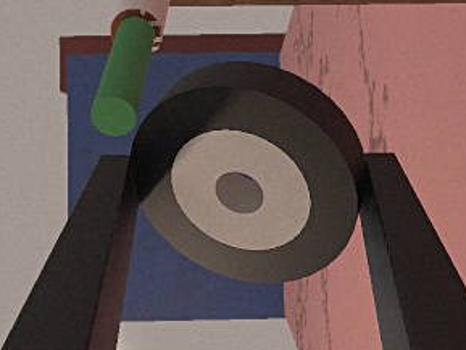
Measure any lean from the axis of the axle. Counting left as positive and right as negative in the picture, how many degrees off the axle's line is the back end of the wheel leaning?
18°
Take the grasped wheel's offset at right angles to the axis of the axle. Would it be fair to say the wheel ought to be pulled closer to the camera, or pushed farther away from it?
pulled
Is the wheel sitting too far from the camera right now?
Yes
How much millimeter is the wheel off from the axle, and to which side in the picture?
31.3 mm to the right
